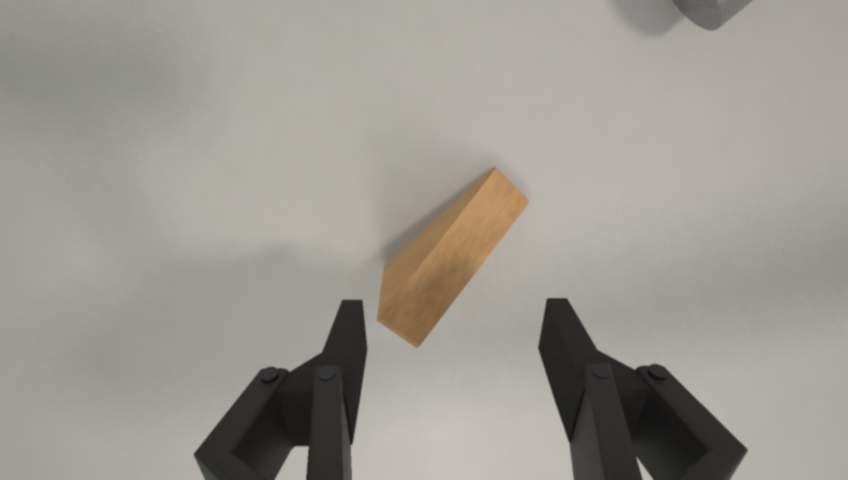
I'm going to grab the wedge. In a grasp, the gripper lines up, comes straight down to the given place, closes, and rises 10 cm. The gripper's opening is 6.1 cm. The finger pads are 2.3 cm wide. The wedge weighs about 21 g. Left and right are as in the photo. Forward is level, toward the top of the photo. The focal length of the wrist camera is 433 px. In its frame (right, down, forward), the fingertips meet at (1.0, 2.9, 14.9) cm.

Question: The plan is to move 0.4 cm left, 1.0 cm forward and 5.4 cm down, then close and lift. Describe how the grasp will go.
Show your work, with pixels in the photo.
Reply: Open fingertips: (369, 224) and (508, 223)
Their height above the table: 0.9 cm
Way in: a finger hits the wedge at (508, 230).
Answer: A finger hits the wedge on the way in.
